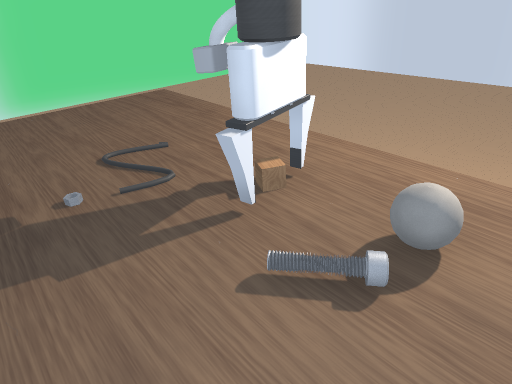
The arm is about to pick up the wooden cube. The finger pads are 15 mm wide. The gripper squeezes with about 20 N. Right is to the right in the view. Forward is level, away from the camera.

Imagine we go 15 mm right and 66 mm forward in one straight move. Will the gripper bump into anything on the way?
Yes.
